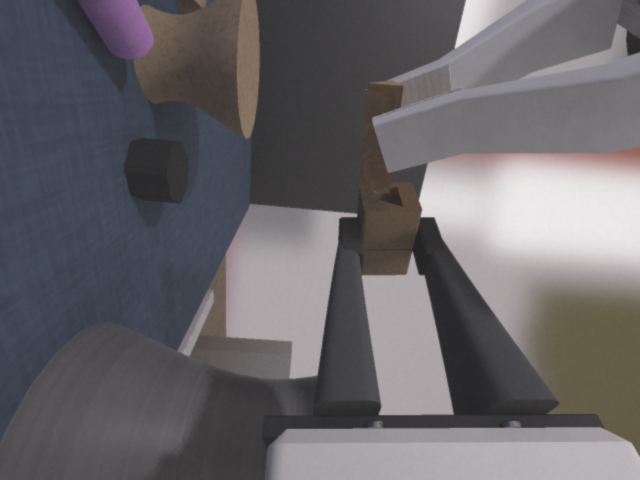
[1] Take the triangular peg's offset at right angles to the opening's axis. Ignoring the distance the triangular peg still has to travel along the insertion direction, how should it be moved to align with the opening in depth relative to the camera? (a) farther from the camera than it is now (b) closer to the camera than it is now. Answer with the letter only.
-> a
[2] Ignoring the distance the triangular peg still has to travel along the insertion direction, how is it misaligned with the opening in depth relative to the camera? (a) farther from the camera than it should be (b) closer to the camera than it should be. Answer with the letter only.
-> b
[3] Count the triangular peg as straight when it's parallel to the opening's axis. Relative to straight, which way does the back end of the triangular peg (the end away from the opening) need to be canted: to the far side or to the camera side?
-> Camera side
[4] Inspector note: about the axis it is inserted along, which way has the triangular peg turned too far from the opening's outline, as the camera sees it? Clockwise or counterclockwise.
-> counterclockwise
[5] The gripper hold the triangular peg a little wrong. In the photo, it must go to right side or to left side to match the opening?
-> Right side
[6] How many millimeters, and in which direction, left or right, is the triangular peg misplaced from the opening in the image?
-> 6.1 mm, left
